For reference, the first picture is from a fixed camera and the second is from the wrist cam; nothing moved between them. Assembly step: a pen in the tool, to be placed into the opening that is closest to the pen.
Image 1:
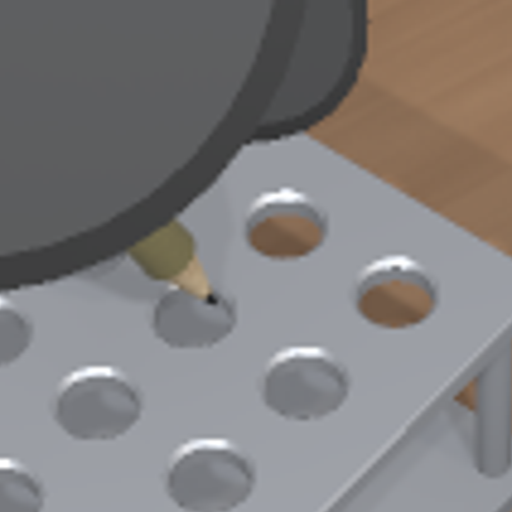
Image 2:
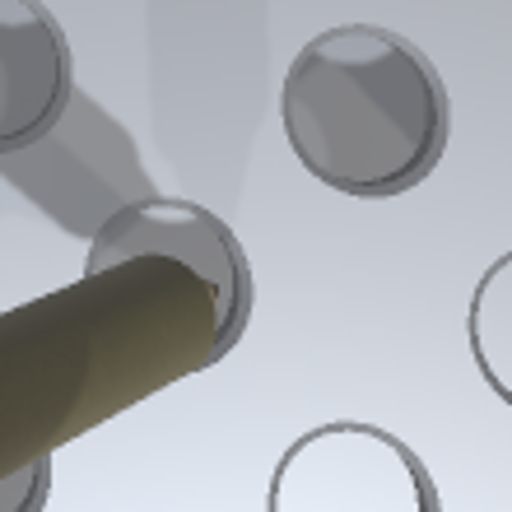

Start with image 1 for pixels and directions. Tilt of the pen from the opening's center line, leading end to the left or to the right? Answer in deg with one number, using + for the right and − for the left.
24
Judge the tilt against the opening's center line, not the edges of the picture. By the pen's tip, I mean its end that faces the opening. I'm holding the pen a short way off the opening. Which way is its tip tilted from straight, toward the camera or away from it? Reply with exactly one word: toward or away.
away
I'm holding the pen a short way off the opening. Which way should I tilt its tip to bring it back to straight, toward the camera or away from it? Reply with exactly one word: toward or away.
toward
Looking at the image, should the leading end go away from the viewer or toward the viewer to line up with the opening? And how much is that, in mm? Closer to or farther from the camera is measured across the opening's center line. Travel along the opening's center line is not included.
0 mm
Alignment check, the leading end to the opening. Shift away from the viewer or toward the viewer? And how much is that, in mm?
0 mm
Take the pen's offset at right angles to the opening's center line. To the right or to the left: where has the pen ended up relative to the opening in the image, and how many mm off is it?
To the right, 3 mm
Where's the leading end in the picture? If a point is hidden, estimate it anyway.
[214, 303]
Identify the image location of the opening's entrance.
[192, 312]
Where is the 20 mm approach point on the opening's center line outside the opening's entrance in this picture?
[184, 215]
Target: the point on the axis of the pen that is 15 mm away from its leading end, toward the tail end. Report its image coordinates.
[161, 246]
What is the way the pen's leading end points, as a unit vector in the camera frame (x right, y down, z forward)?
[0.38, 0.48, 0.79]
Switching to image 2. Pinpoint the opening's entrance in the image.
[168, 285]
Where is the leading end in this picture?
[213, 289]
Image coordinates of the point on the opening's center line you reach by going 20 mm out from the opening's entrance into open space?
[212, 327]
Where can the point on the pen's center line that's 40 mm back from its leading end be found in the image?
[26, 381]
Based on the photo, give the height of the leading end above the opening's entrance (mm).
1 mm
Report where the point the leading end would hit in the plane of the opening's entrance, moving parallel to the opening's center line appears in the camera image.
[210, 286]
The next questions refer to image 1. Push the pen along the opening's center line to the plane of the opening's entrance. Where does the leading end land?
[214, 309]
